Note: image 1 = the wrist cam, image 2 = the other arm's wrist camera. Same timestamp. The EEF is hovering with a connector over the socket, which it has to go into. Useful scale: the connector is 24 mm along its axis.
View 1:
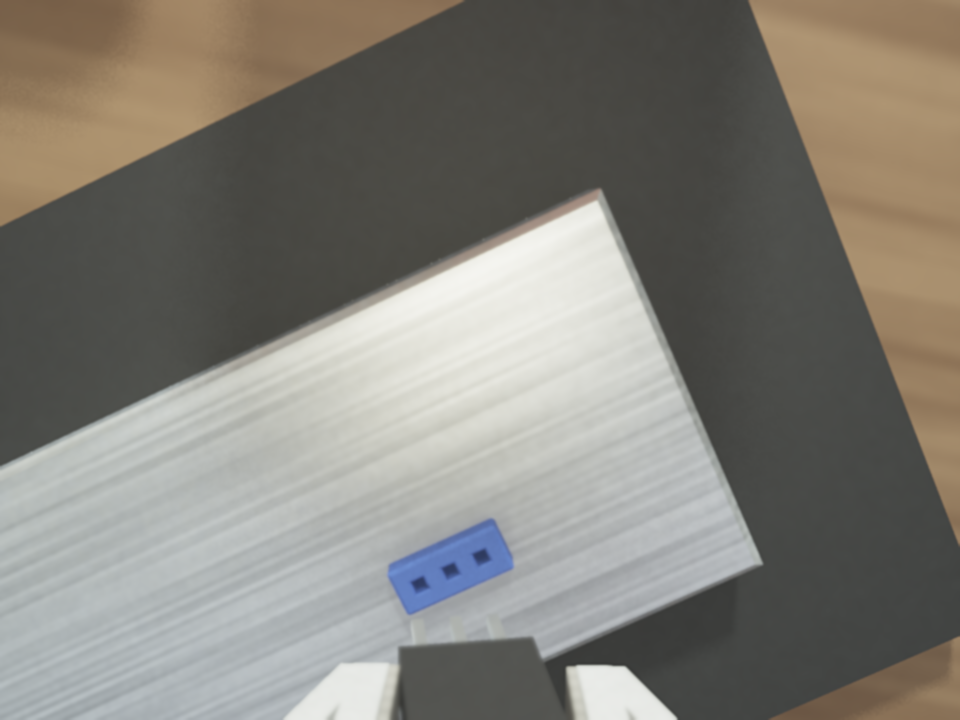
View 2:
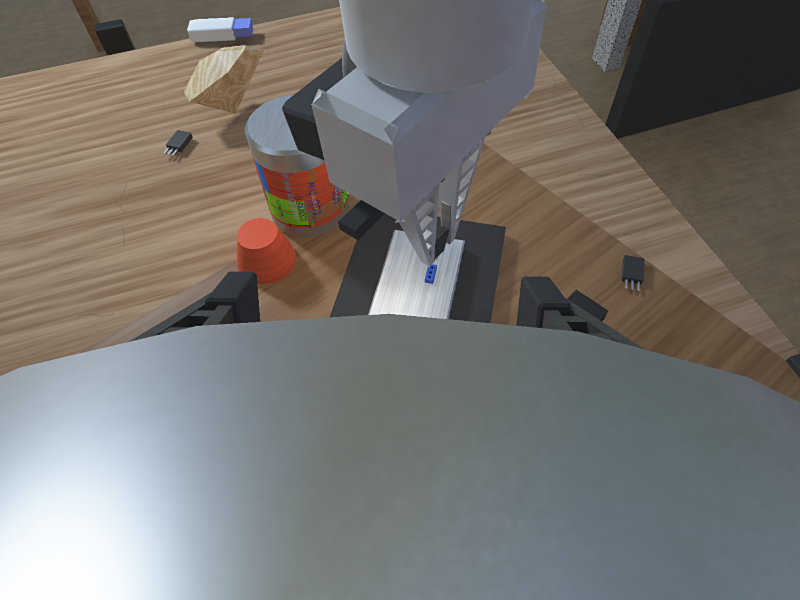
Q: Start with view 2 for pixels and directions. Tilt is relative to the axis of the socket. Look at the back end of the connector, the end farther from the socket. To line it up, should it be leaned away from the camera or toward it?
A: Toward it
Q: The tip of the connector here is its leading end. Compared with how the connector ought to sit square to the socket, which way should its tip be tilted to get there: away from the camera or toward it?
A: Away from the camera
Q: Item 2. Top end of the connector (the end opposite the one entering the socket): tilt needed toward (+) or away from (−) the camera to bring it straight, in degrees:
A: 4°
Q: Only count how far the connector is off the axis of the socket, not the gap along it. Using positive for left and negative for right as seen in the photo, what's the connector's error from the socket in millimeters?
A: -1.0 mm
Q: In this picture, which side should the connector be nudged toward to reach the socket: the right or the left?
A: It should be nudged toward the left.
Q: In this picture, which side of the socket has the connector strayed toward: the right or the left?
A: It has strayed toward the right.
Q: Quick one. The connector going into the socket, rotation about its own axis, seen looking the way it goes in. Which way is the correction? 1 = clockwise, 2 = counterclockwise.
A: 2
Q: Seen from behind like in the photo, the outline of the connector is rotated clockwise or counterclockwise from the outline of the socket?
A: clockwise
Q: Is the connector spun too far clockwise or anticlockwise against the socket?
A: clockwise
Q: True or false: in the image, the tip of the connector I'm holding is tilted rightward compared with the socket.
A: False
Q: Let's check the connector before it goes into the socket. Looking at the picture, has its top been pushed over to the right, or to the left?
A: Right
